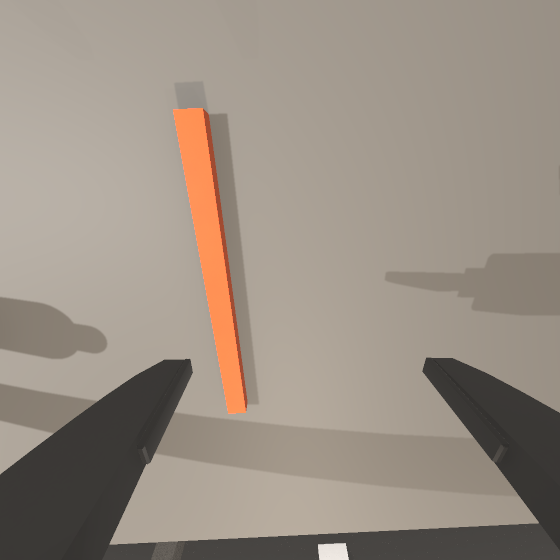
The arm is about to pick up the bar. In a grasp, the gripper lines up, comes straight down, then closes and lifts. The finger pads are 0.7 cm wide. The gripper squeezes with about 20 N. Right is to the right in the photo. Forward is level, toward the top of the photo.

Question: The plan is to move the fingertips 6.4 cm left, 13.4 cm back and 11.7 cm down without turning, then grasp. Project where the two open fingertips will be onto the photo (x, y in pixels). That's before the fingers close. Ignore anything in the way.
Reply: (188, 386) and (269, 385)

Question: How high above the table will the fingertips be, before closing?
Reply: 0.8 cm

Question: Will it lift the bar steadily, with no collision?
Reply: Yes.
